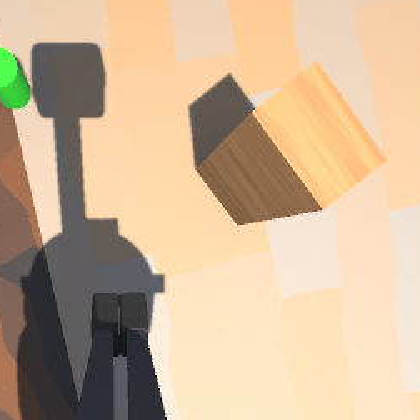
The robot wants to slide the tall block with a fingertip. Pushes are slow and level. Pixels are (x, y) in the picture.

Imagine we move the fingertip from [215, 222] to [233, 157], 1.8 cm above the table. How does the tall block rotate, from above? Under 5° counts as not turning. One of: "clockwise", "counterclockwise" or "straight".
clockwise
